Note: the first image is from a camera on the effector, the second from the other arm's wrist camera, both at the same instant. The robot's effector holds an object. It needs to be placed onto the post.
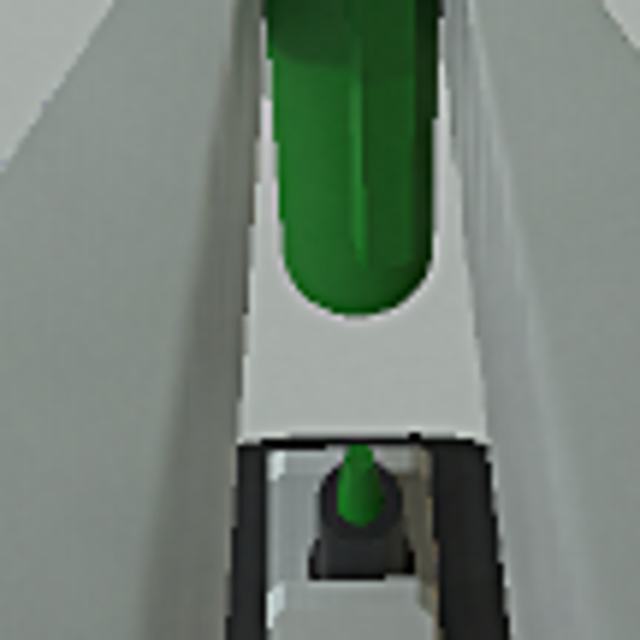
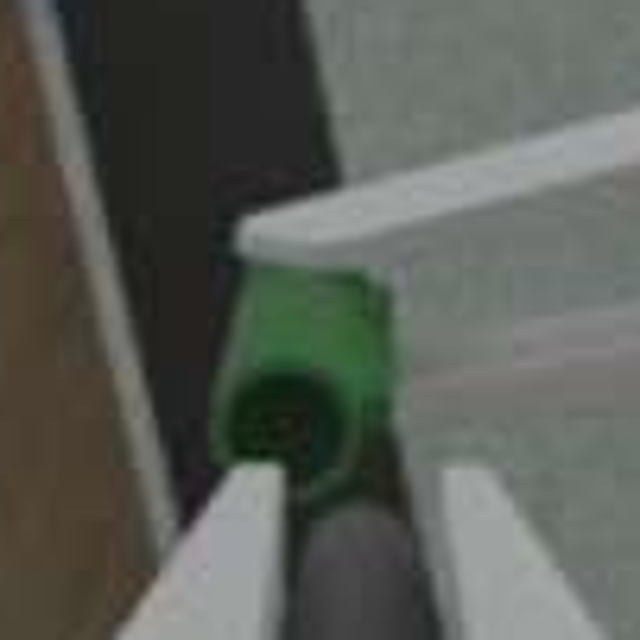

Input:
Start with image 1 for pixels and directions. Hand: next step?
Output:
Move the object 5.2 mm to the near side. Then push it straight on.

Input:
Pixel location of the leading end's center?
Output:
(357, 248)

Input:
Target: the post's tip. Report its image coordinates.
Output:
(358, 457)

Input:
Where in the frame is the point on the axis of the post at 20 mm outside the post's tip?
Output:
(355, 339)

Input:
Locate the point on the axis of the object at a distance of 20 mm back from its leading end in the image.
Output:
(354, 102)

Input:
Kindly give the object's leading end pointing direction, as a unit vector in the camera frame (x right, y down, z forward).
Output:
[0.02, 0.64, 0.77]

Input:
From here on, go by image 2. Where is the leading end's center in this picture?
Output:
(285, 431)

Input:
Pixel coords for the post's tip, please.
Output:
(361, 522)

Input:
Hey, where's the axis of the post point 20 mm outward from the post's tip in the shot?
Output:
(361, 439)

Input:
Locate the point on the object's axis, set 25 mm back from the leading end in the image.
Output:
(296, 352)

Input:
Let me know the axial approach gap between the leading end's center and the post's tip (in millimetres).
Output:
23.4

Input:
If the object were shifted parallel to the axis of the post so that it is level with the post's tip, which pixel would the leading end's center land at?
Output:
(274, 527)

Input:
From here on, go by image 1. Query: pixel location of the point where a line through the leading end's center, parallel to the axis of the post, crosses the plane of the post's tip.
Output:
(361, 392)

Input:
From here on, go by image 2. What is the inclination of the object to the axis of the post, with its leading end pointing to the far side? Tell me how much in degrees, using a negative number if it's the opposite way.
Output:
0
